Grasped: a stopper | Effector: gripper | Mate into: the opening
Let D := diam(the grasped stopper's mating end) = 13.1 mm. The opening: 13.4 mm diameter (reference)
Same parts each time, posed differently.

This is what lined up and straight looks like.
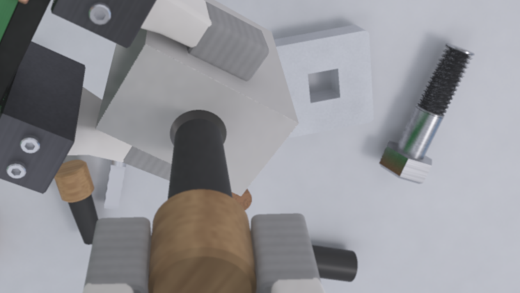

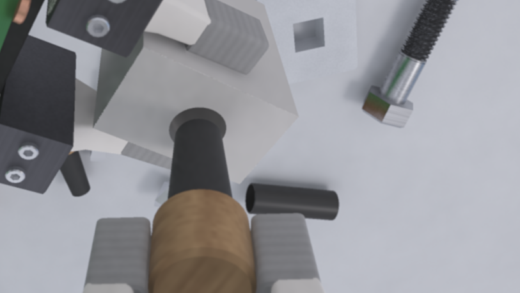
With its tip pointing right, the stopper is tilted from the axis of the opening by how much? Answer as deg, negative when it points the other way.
2.3
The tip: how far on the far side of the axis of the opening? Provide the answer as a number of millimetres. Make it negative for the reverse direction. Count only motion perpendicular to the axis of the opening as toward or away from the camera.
1.5
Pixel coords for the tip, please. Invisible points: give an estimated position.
[198, 138]

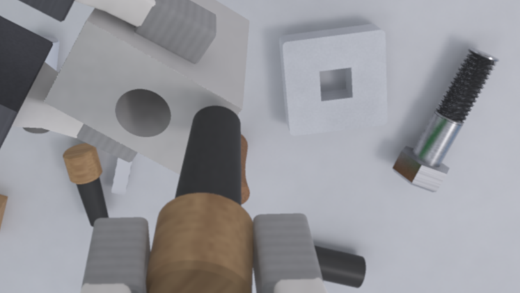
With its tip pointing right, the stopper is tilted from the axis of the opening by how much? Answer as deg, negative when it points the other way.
-2.1
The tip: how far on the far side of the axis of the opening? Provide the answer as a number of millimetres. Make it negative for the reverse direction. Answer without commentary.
-4.7
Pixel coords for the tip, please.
[216, 124]

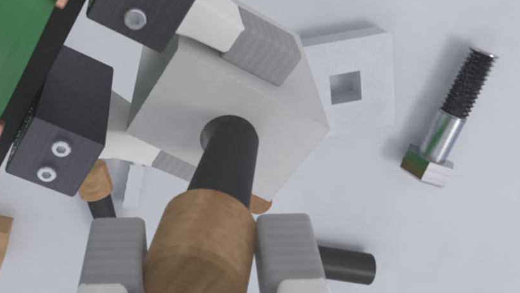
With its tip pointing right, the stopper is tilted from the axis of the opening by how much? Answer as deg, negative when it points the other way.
11.9
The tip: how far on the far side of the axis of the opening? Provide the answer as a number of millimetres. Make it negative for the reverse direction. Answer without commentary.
-0.5
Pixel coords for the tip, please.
[235, 140]

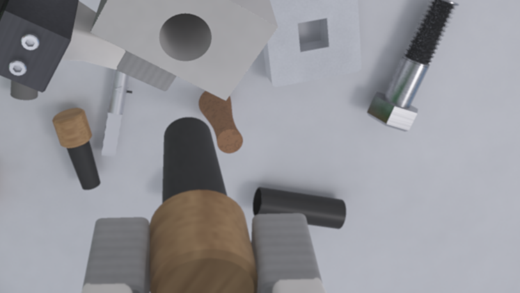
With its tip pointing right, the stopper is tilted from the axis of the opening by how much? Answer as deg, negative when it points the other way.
-3.8
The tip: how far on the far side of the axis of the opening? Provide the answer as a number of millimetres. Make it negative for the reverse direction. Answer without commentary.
13.4
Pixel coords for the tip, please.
[187, 136]

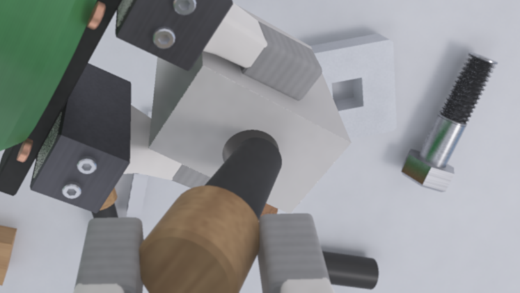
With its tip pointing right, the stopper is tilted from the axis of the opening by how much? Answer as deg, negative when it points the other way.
20.4
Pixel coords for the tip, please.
[258, 159]

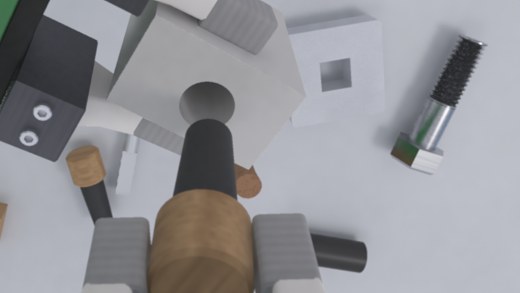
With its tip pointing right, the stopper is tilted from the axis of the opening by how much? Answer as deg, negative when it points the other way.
2.0
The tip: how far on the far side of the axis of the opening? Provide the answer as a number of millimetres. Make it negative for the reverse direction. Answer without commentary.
4.3
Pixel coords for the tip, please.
[208, 138]

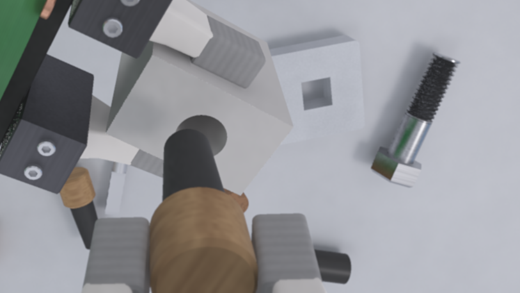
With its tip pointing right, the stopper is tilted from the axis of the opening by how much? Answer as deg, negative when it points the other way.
-3.4
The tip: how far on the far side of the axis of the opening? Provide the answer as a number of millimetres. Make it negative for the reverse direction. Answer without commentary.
-3.9
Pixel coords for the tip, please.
[187, 149]
